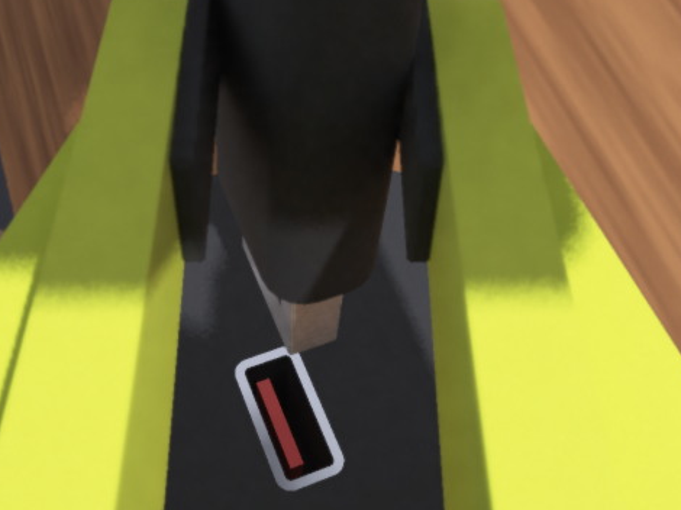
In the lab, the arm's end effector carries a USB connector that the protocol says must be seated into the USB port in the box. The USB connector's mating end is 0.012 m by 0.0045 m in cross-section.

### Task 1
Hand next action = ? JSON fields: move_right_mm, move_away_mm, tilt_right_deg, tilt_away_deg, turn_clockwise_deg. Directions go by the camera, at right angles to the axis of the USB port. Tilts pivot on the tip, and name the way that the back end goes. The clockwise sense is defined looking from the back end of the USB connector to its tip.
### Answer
{"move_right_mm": 0.9, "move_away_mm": -3.4, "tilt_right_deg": 0, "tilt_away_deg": 0, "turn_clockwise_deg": 0}
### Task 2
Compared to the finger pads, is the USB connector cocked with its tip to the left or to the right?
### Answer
Left
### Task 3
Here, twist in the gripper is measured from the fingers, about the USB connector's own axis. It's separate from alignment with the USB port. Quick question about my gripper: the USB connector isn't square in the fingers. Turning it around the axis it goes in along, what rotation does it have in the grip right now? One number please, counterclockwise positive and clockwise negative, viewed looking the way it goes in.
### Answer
22°
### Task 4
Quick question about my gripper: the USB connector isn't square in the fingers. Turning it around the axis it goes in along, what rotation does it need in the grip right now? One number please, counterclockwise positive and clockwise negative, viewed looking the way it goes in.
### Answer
-22°
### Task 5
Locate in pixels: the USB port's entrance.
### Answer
(288, 415)
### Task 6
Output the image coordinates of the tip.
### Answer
(288, 291)
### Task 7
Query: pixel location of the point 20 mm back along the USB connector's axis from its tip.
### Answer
(298, 155)
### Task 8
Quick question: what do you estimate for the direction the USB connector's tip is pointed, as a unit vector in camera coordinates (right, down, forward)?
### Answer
[-0.08, 0.65, 0.76]
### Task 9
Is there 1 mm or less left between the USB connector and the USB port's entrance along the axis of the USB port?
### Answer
No
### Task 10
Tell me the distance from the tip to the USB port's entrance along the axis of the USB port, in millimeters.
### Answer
18.2
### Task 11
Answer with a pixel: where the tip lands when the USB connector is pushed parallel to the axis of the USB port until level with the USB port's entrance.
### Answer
(281, 383)
